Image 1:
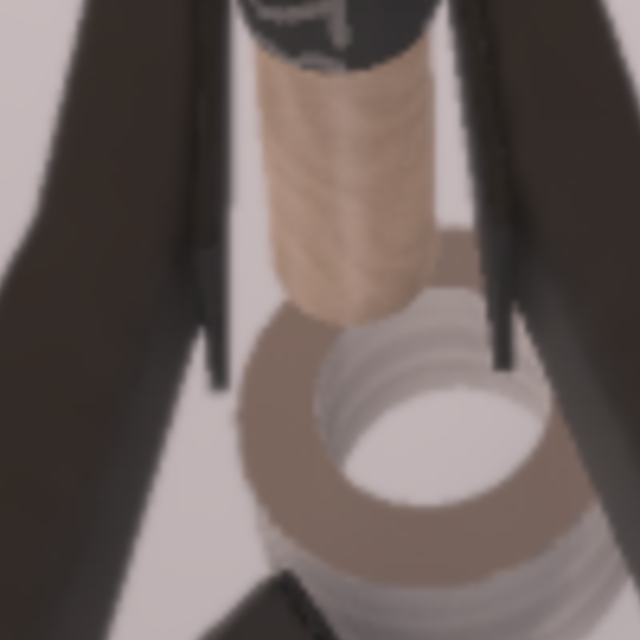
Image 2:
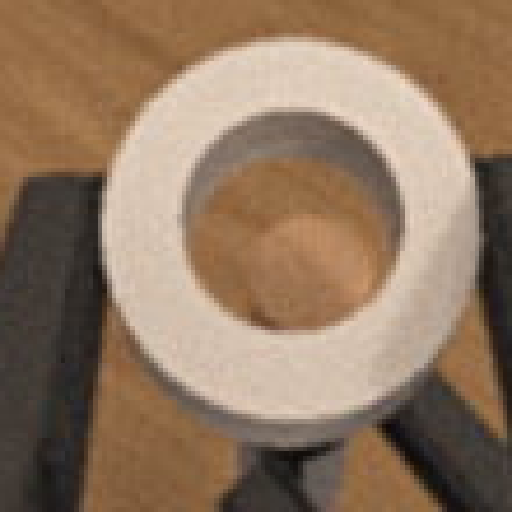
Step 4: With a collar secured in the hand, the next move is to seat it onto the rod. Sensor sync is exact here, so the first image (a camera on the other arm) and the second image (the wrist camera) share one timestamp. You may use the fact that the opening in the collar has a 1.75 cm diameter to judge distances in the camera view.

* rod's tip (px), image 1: x=354, y=248
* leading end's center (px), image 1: x=432, y=390
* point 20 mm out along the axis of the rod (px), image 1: x=363, y=412
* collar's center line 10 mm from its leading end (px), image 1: x=449, y=478
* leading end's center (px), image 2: x=289, y=258
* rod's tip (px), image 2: x=311, y=273
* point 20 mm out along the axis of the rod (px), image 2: x=322, y=176
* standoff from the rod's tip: 14.7 mm
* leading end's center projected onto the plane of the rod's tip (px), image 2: x=284, y=324
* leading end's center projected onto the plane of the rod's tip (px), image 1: x=429, y=268

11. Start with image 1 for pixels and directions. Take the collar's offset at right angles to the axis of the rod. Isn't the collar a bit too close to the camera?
Yes

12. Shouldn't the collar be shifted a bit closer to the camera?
No

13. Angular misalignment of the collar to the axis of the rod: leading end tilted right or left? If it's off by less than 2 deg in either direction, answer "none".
left

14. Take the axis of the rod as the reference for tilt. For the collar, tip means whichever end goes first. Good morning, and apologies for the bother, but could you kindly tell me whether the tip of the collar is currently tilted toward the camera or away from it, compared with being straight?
Away
